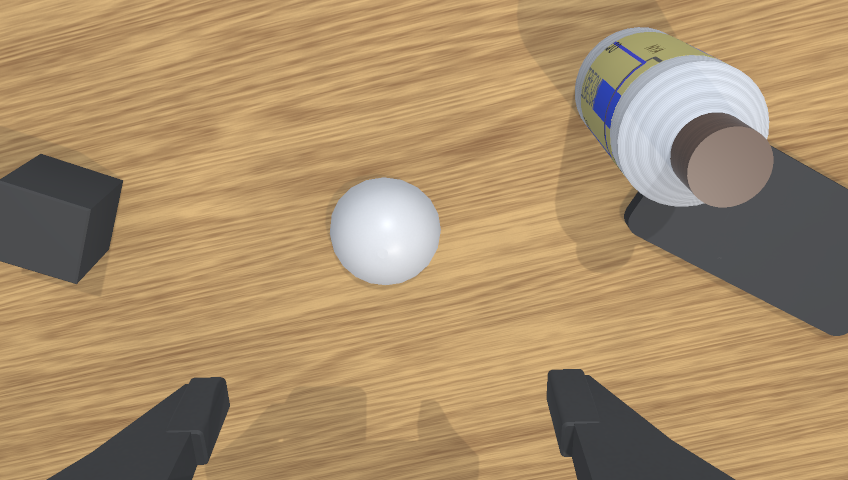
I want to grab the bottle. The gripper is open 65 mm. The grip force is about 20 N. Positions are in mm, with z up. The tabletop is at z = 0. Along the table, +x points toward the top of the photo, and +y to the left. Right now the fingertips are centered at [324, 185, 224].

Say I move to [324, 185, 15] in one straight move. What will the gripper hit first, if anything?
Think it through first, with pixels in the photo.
Path of the gripper's tip: [387, 388] to [407, 120]
Height above the table: 224 mm to 15 mm
Nothing is in the way.
Answer: Nothing
